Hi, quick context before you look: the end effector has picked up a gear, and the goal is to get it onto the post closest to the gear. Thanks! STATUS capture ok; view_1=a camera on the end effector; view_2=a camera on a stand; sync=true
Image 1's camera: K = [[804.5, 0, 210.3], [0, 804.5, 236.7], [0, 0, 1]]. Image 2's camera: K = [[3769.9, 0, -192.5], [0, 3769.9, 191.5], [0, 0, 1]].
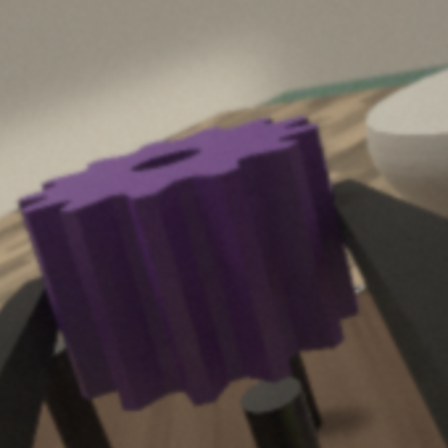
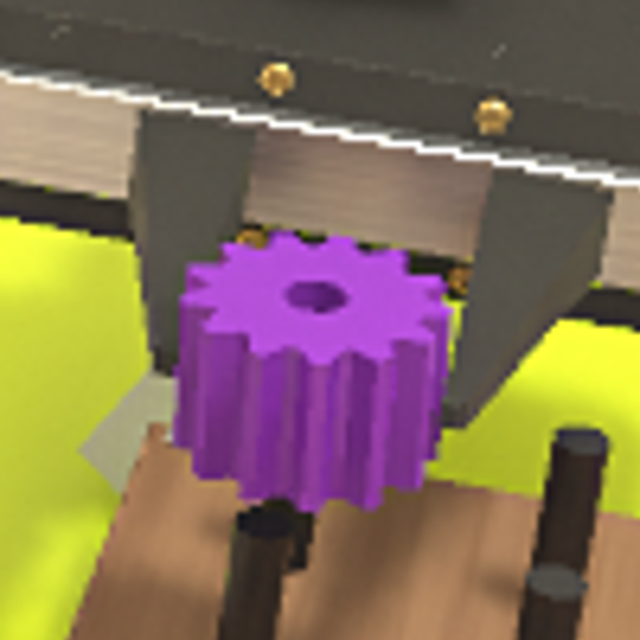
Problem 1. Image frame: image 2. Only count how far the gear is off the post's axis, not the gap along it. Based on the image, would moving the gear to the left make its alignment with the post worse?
No
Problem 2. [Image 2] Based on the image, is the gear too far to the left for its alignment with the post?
No
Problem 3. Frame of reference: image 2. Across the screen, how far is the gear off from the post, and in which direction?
4.2 mm to the right
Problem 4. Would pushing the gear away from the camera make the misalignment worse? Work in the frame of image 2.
Yes
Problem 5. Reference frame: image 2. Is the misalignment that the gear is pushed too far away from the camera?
Yes
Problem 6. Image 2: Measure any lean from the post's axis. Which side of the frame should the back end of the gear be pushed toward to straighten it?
Right
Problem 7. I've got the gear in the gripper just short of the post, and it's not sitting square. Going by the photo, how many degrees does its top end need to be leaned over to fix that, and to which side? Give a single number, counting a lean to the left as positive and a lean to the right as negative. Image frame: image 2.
-4°
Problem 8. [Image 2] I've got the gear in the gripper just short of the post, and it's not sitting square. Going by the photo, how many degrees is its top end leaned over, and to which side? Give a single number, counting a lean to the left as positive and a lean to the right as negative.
4°
